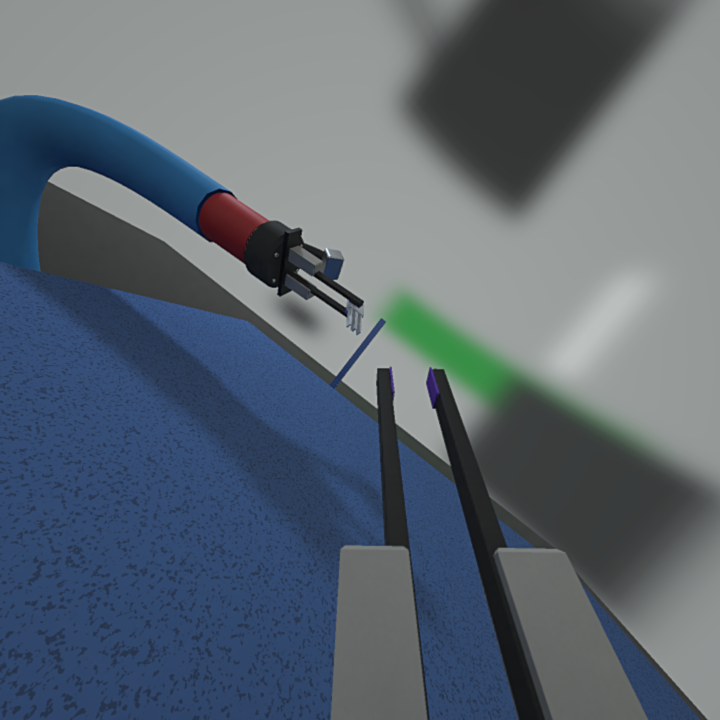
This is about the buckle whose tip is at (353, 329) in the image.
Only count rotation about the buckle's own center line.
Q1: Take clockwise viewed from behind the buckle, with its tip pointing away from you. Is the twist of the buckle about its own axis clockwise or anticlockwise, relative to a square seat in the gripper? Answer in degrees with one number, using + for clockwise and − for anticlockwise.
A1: -27
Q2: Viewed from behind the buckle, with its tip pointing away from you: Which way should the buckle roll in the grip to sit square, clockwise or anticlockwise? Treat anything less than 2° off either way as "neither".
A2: Clockwise
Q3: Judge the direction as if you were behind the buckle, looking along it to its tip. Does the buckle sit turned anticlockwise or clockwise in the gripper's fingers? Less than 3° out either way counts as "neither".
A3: Anticlockwise
